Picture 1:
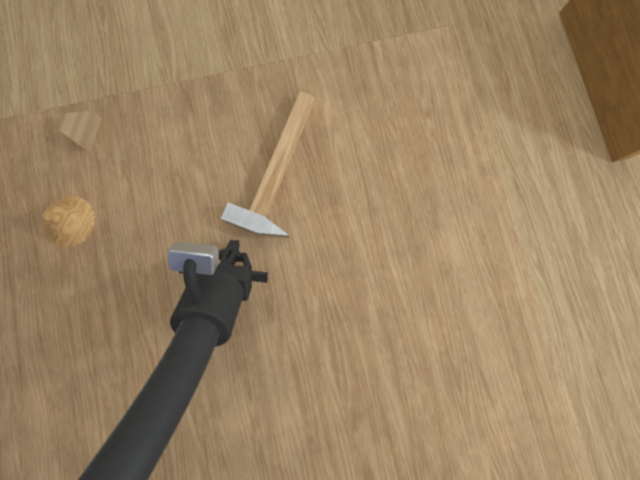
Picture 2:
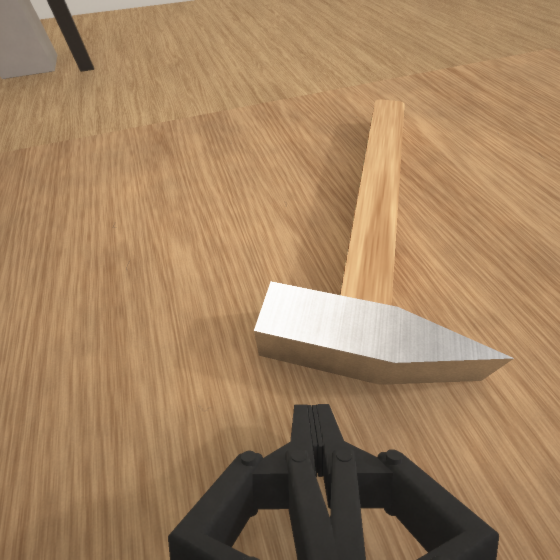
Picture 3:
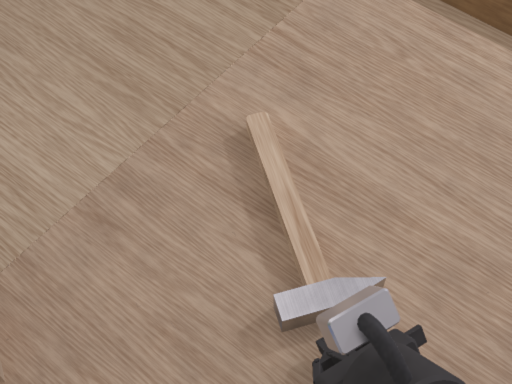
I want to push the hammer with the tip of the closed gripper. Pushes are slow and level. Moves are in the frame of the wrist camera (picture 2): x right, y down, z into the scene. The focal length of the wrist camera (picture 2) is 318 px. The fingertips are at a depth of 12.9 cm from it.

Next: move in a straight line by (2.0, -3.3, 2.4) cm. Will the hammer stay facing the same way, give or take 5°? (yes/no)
yes
